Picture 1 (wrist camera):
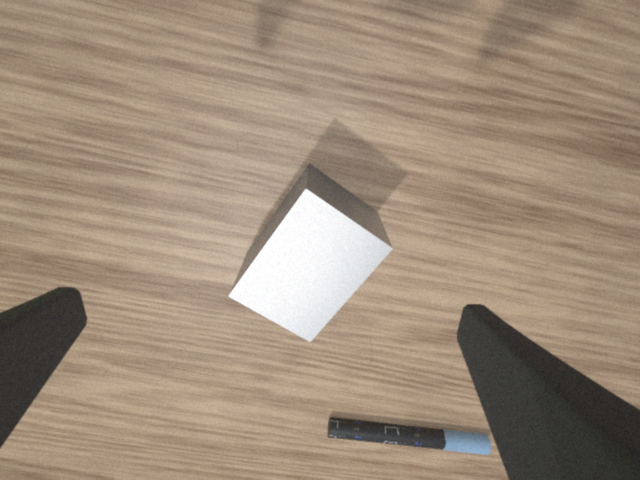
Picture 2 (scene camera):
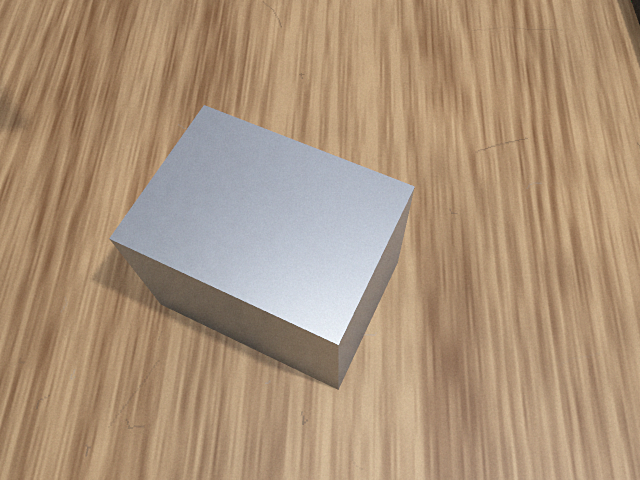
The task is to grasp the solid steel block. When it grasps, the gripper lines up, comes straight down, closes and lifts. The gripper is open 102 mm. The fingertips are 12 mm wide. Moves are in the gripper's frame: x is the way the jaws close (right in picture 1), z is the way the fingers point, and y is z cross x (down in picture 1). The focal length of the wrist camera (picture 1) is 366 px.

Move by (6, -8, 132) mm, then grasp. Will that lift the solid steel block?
No
